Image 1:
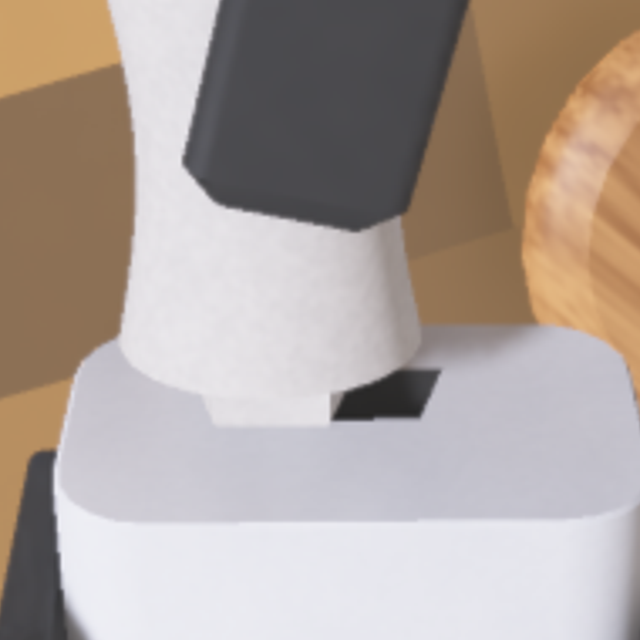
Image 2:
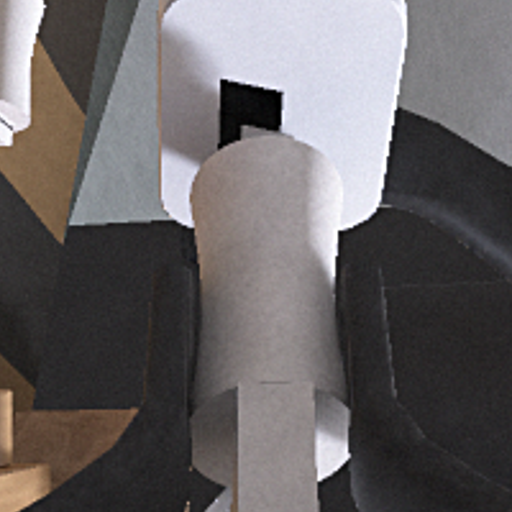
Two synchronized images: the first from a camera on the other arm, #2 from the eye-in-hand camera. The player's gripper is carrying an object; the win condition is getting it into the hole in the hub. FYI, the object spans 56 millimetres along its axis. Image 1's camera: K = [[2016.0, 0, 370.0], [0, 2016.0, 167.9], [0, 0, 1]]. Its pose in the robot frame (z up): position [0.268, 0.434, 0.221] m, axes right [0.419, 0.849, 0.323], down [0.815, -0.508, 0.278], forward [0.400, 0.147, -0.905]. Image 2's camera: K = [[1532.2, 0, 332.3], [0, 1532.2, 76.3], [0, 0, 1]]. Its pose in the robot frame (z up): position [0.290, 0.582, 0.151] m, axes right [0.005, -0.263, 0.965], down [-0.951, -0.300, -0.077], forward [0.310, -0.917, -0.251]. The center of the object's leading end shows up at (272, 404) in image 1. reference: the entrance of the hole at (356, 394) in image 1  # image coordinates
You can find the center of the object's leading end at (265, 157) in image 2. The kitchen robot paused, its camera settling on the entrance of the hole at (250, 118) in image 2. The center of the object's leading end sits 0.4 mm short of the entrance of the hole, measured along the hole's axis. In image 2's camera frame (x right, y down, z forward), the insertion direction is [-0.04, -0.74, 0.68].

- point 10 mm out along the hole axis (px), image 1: (356, 259)
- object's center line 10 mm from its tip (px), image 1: (269, 268)
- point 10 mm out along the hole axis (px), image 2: (251, 199)
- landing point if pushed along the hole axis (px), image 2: (265, 154)
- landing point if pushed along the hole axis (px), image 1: (273, 409)
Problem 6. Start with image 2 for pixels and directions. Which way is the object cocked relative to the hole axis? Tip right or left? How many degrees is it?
0°
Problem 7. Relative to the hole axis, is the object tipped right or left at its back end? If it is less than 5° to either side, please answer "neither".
neither
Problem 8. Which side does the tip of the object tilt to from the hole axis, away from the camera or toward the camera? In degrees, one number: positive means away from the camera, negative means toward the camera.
0
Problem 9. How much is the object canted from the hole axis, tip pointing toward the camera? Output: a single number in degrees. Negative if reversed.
0
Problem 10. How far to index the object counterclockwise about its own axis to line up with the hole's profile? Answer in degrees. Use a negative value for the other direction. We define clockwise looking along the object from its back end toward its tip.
0
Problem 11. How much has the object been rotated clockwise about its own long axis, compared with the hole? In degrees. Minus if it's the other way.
0
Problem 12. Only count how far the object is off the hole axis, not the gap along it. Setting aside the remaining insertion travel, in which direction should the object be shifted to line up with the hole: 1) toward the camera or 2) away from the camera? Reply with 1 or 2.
1
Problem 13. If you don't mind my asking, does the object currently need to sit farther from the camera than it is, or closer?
closer
